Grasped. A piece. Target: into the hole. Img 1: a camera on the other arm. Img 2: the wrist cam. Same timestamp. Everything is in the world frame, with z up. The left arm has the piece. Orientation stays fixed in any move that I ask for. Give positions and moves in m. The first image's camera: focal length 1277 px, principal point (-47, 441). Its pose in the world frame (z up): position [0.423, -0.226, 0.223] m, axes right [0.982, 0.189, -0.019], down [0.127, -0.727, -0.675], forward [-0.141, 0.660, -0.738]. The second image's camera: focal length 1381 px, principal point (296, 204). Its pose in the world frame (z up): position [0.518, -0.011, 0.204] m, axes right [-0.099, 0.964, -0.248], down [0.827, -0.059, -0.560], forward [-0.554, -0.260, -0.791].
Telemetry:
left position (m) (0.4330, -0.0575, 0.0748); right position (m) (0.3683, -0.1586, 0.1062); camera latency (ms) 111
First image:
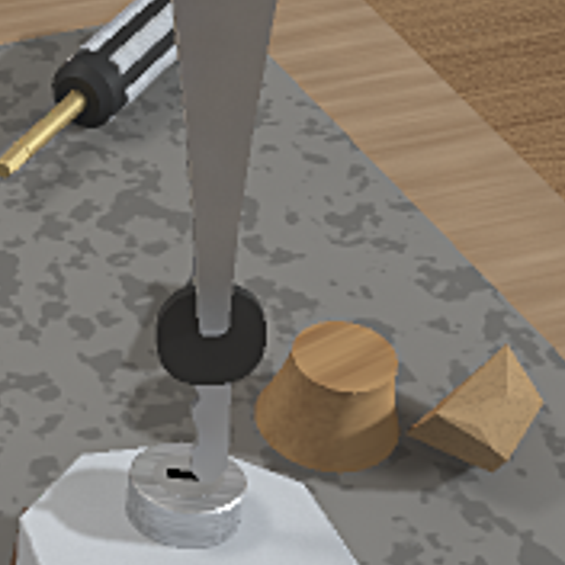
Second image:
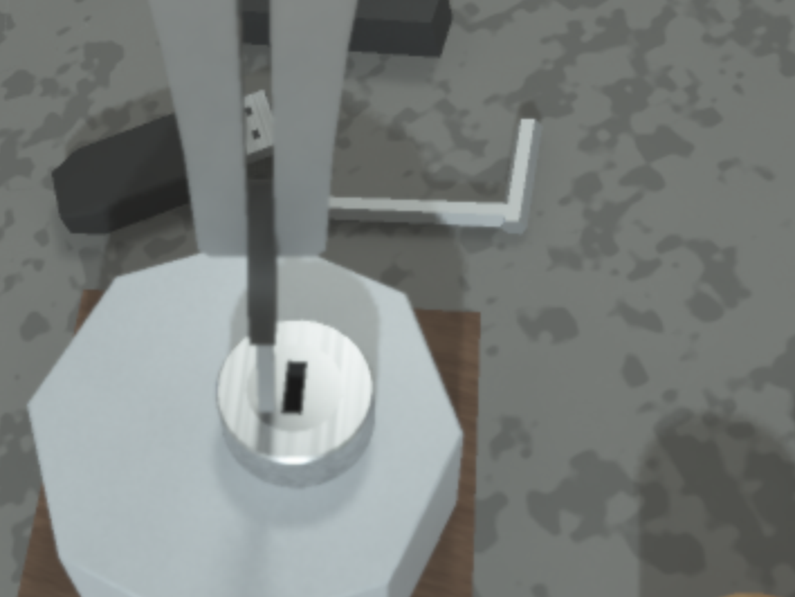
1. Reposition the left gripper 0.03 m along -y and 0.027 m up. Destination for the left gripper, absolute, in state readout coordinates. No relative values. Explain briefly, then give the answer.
Now at (0.4330, -0.0575, 0.0748)
Move by (0.0000, -0.0300, 0.0270)
x: 0.4330 + 0.0000 = 0.4330
y: -0.0575 - 0.0300 = -0.0875
z: 0.0748 + 0.0270 = 0.1018
Answer: (0.4330, -0.0875, 0.1018)
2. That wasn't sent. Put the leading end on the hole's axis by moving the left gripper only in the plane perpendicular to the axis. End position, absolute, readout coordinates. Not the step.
(0.4298, -0.0543, 0.0742)
